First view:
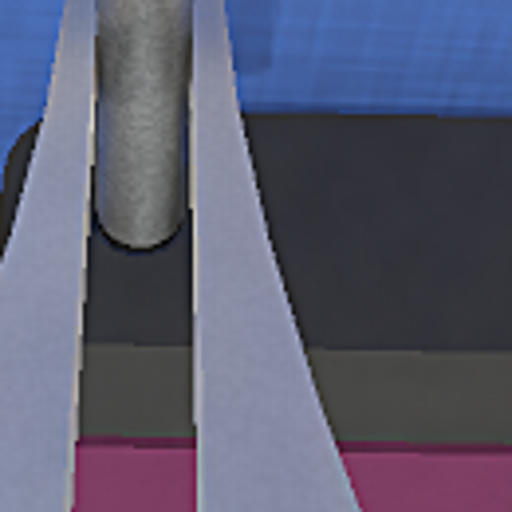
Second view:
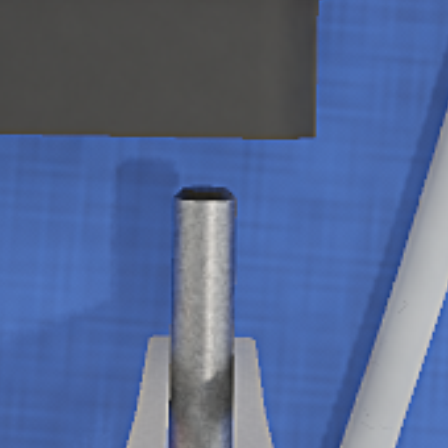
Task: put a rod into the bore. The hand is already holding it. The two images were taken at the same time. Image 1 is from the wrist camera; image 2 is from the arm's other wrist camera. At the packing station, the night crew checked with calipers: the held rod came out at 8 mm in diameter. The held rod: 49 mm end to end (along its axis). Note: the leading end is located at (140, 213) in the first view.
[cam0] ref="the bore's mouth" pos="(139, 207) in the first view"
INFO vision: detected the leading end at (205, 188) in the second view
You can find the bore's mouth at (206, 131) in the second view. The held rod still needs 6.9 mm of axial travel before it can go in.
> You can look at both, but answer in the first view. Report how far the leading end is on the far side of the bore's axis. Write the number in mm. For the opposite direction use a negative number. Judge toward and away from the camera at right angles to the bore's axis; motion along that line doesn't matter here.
-5
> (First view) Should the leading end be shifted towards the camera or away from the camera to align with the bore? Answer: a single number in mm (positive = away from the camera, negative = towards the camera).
5
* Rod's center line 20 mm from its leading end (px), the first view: (143, 84)
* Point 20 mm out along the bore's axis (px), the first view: (142, 84)
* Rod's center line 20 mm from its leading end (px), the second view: (202, 347)
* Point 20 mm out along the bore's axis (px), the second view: (203, 285)
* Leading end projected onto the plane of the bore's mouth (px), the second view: (206, 133)
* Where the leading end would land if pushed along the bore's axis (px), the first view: (139, 252)
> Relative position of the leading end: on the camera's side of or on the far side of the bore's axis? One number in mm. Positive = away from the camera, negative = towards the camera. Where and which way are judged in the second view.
-5
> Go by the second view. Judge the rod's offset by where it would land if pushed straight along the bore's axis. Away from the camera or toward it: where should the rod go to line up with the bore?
Away from it
